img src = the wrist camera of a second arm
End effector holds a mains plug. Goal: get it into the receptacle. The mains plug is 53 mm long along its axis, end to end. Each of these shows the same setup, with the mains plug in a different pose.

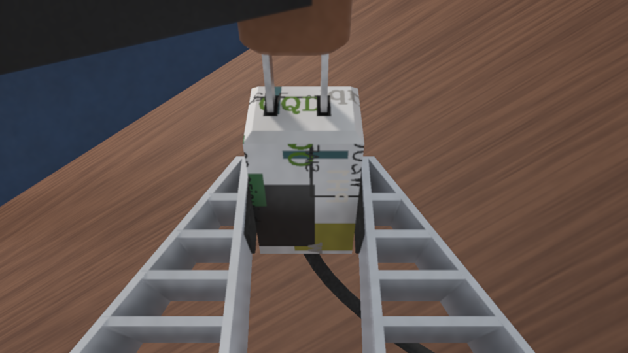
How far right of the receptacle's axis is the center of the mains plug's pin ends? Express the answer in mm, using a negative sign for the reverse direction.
0.0

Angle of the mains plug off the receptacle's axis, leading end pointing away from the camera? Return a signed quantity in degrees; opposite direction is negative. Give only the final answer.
0

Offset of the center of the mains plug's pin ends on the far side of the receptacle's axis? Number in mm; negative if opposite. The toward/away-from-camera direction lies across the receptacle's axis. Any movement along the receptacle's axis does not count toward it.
0.0
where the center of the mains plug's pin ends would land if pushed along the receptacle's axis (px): (297, 105)

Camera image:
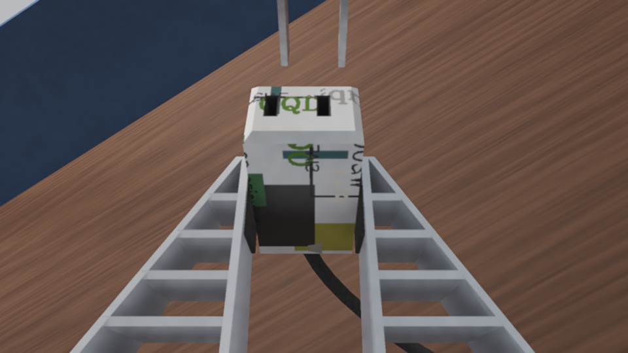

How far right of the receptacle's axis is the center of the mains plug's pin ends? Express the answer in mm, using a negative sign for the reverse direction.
3.9

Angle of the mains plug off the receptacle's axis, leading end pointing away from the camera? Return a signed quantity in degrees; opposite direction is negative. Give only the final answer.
0

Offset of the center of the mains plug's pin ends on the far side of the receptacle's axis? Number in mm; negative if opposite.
2.2
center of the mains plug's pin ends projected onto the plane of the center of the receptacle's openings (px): (313, 99)

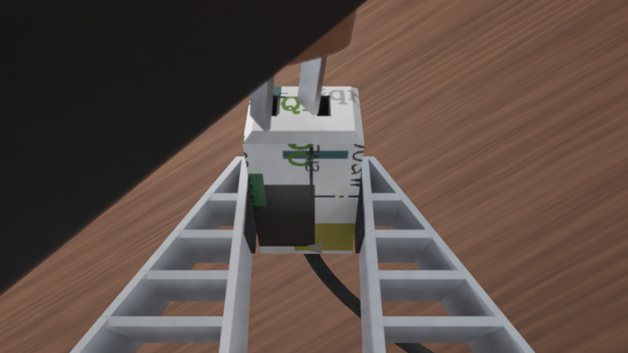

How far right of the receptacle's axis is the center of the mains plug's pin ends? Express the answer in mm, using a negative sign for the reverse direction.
-3.2

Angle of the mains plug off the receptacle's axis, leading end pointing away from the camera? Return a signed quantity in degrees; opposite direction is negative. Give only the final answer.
-2

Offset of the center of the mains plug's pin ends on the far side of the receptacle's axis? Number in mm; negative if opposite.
-8.0
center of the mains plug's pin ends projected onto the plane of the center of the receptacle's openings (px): (284, 127)

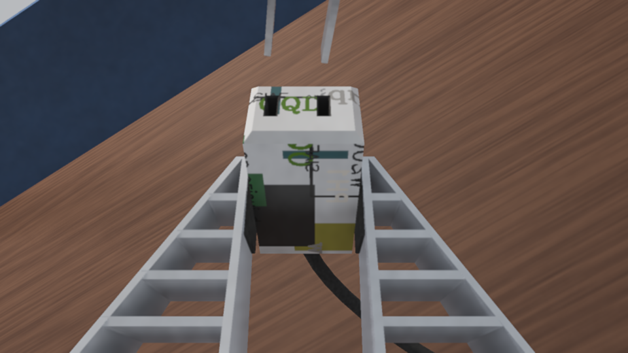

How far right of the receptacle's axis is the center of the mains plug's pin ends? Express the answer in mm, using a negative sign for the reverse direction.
0.1

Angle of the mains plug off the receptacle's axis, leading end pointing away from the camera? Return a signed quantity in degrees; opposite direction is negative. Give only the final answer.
1

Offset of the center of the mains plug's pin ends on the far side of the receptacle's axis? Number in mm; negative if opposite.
2.9
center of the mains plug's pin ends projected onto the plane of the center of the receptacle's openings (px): (297, 98)

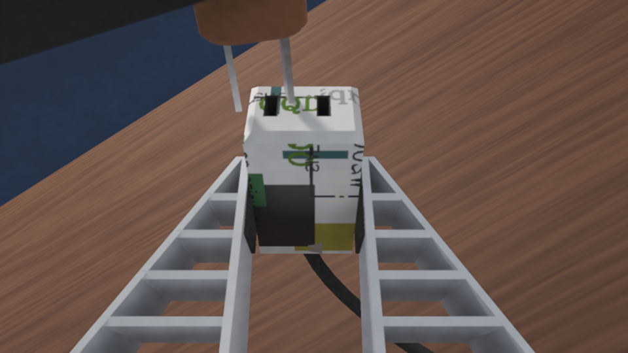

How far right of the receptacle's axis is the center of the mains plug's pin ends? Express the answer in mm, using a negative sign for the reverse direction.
-8.1

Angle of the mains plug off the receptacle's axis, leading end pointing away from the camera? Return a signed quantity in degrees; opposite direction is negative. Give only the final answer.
-7

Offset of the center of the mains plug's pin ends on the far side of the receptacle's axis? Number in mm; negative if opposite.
1.2
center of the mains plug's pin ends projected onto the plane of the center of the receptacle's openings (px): (264, 104)

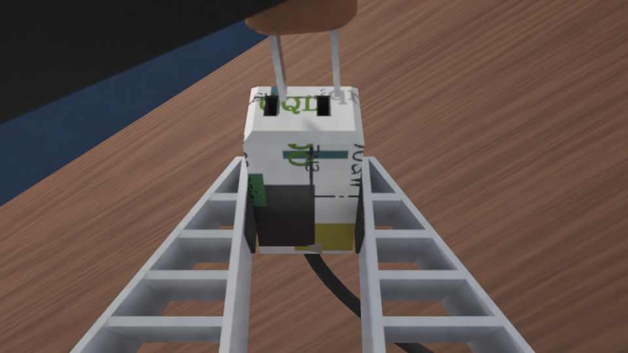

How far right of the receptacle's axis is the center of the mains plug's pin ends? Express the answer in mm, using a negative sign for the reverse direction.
3.2

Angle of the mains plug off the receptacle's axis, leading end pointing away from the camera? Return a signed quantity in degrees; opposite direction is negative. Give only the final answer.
-4

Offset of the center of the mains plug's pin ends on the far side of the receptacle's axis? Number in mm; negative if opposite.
-0.2
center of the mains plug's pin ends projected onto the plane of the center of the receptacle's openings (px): (310, 105)
